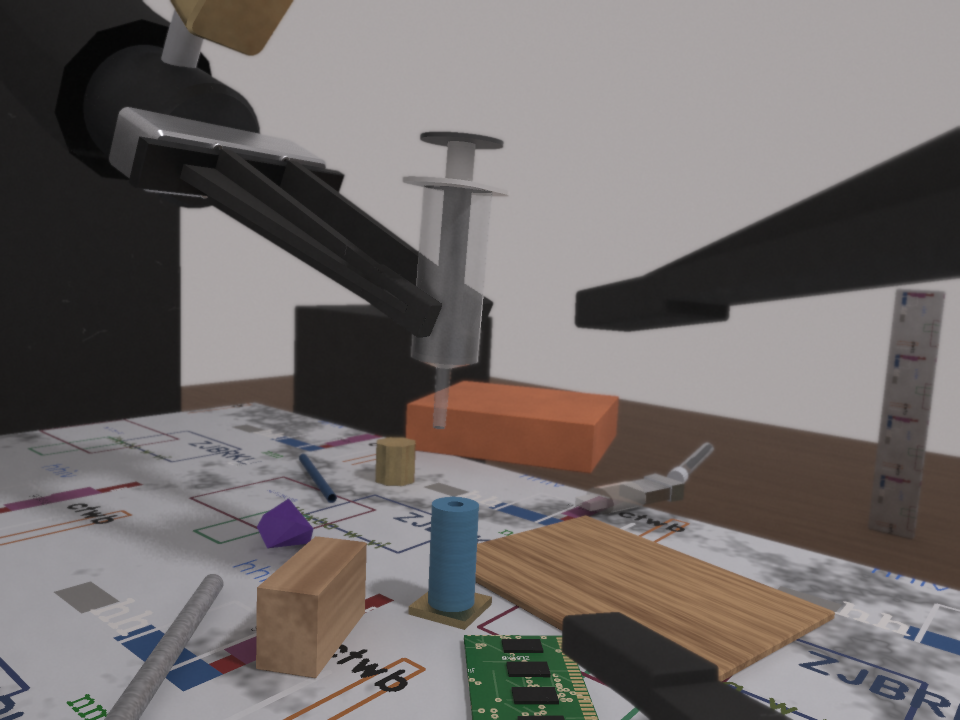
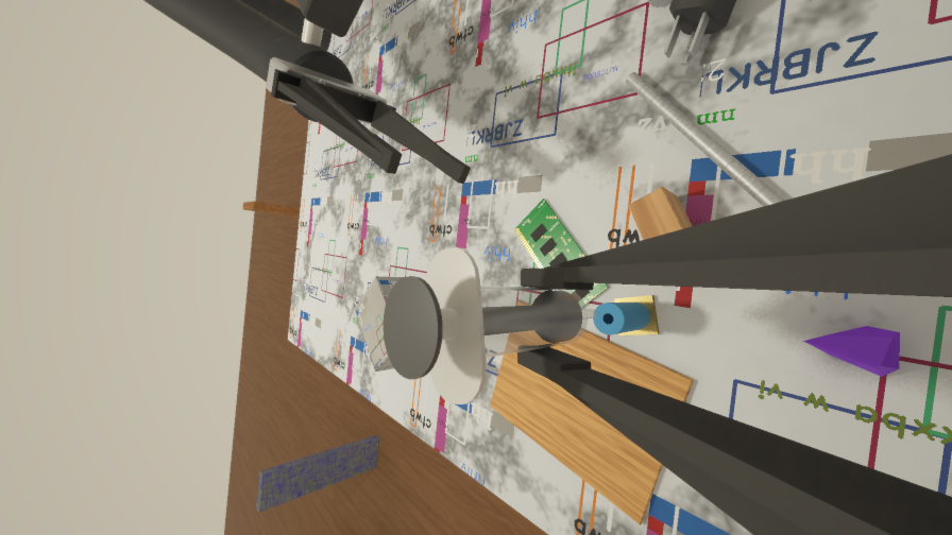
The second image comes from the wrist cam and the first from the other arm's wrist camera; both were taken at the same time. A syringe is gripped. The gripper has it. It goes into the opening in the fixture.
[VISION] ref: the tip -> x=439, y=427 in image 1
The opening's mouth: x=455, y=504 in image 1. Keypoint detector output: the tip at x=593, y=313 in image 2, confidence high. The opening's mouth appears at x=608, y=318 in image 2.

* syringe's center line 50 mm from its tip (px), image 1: x=450, y=285
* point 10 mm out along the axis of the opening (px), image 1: x=456, y=476
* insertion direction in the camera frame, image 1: [-0.05, 0.99, 0.13]
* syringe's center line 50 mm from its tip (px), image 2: x=522, y=318
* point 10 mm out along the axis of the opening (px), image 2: x=599, y=319
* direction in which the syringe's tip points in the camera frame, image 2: [0.74, 0.06, 0.68]
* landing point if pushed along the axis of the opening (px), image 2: x=618, y=311
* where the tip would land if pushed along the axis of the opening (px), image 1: x=435, y=503
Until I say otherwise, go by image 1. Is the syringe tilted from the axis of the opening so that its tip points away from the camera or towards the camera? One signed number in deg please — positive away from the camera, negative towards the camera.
1.4
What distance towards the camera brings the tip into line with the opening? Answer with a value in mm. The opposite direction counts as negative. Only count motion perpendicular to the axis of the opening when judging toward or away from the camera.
0
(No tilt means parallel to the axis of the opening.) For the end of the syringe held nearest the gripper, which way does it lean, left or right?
right
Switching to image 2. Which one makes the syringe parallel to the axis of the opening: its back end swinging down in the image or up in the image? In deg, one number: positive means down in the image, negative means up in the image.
0.3
